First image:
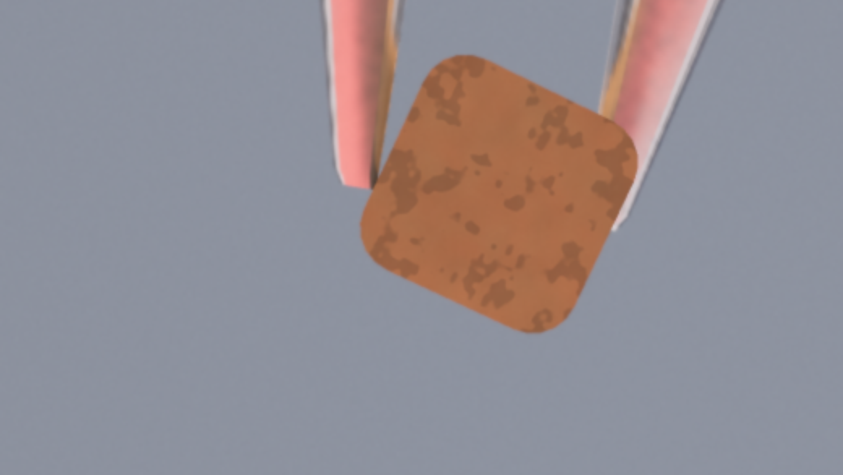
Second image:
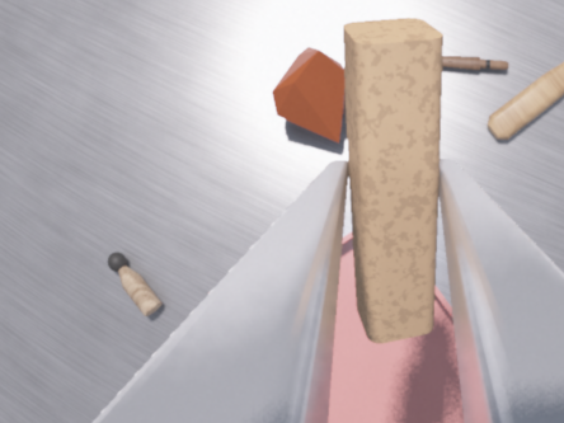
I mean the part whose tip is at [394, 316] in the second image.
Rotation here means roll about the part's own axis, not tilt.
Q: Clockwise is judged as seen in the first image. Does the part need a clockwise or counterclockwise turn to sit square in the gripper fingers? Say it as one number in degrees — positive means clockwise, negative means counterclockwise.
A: -16

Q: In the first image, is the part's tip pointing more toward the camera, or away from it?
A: Toward
